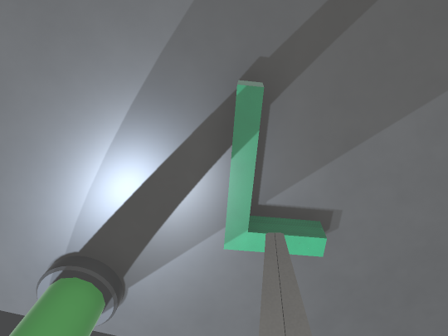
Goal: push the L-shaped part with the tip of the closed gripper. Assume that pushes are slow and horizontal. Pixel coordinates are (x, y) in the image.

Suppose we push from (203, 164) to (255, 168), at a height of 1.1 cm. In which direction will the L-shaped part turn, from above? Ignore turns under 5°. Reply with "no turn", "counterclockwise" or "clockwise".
clockwise
